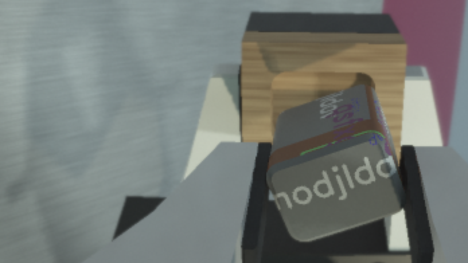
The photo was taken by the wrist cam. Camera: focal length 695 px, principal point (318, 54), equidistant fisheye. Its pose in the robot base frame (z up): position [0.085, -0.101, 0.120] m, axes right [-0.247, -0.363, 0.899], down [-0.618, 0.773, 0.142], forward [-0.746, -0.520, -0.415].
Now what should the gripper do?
Twist the grasped part 21 degrees clockwise, as seen from its back end. Shift the grasped part 2.0 mm left. Then slide it straight in.
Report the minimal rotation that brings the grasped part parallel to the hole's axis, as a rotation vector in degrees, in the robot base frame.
[1, -2, 1]
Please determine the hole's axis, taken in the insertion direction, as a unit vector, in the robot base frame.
[-0.54, -0.70, -0.46]
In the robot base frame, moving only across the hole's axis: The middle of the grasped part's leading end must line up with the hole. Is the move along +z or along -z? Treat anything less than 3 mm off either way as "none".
none
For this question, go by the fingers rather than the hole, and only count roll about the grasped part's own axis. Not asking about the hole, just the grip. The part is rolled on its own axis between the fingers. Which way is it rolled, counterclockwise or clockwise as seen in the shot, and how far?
Counterclockwise, 21°
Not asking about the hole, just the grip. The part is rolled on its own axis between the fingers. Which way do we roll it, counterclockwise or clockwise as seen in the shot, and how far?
Clockwise, 21°
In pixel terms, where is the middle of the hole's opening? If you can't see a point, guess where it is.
(322, 109)
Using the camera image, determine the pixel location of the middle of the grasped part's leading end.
(335, 130)
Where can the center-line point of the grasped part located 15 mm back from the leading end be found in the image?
(336, 162)
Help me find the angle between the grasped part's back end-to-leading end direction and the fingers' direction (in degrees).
8
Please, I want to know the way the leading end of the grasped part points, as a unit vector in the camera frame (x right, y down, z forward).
[0.01, -0.26, 0.97]
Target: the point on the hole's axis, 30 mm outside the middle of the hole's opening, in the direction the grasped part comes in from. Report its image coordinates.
(328, 171)
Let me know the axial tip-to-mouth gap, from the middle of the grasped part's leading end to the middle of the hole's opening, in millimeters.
12.2
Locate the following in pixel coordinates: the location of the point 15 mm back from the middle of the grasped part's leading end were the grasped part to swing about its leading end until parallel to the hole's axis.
(339, 163)
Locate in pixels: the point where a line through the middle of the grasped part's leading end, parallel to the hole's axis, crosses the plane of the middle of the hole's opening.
(332, 108)
